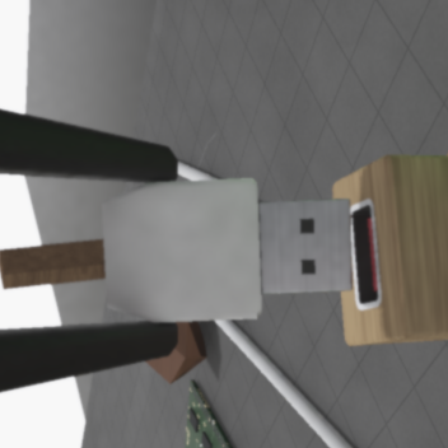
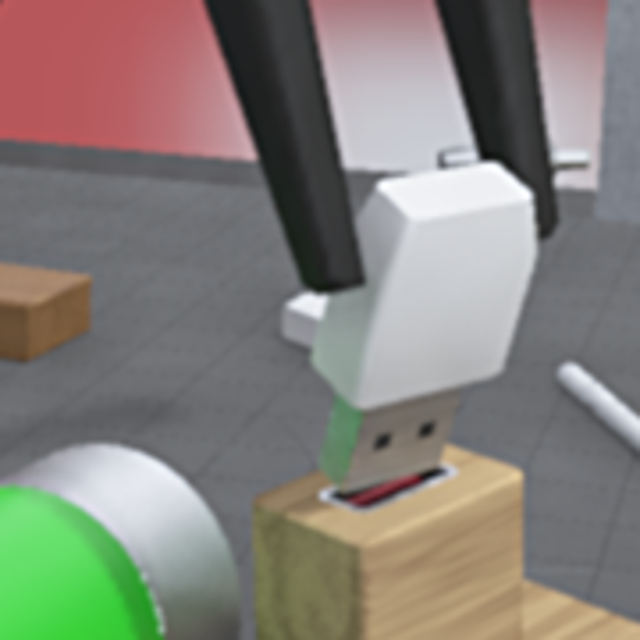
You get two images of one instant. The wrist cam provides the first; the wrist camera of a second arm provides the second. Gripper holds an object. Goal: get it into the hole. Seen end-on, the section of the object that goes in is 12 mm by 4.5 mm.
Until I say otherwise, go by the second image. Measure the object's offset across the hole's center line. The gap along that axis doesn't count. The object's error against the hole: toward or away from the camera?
Toward

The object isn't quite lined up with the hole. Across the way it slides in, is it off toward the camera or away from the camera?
toward

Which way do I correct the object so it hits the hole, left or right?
right

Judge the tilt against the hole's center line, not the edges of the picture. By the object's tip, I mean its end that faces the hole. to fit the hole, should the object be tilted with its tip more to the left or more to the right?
right

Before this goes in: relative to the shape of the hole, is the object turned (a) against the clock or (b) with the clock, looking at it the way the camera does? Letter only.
b

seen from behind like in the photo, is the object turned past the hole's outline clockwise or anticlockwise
clockwise

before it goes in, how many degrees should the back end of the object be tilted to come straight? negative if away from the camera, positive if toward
-16°

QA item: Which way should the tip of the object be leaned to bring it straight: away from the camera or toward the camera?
The tip should be leaned 16° toward the camera.
